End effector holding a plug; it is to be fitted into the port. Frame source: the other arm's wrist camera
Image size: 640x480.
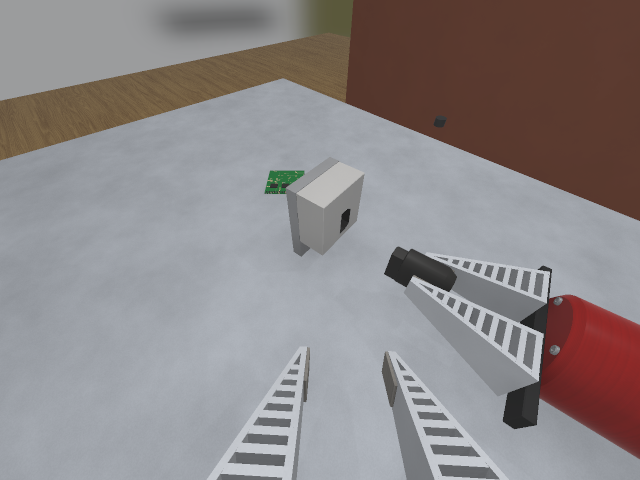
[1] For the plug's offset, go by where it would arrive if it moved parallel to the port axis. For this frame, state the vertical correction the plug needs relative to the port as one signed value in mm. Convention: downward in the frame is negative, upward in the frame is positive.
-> +9.1 mm
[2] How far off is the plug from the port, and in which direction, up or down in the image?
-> 9.1 mm down
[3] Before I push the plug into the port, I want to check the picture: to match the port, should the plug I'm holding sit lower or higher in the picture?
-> higher
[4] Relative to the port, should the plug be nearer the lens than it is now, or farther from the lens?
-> Farther
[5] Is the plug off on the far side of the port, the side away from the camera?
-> No
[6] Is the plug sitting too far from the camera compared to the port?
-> No
